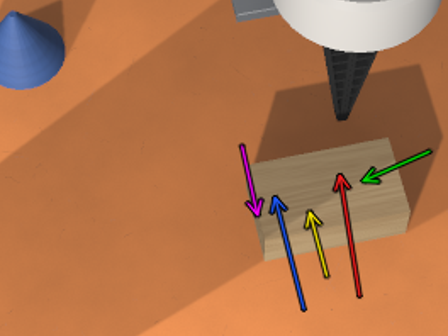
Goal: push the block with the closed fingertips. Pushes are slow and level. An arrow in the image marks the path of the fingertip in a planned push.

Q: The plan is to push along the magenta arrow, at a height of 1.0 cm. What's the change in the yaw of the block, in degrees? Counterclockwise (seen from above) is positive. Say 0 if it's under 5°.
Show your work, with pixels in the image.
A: The push goes from (242, 145) to (257, 214).
In the image, it goes mostly down.
The center of mass is at (326, 199).
The push's line passes left of the center of mass.
Pushing down, left of the center of mass, turns it counterclockwise.
Answer: 26
